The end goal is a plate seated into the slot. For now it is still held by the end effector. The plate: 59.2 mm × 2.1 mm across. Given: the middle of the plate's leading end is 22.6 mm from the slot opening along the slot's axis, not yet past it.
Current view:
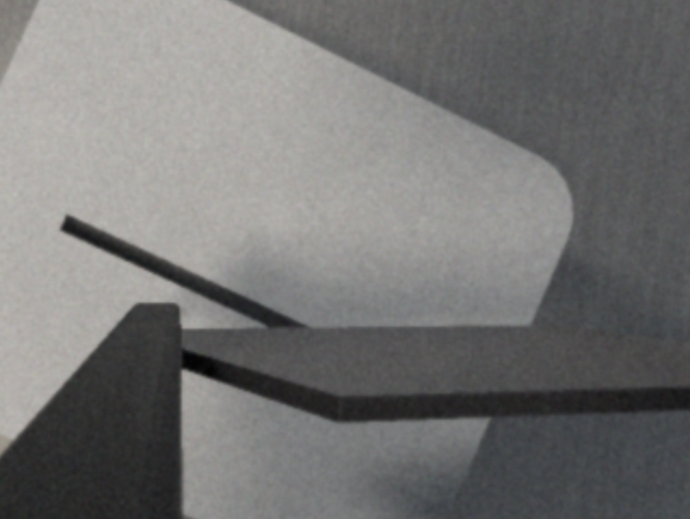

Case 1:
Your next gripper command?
Tilt the plate's tail end 10 degrees to the left and 5 degrees toward the top of the picture, pivoting on its leading end. Twist it 24 degrees clockwise, as seen from its tail end. Shift the plate 6.3 mm to the left and 2.7 mm toward the top of the picture. Then slide it straight in.
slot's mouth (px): [262, 314]
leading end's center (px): [352, 335]
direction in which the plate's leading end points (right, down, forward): [-0.34, -0.10, 0.94]
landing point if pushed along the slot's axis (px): [307, 334]
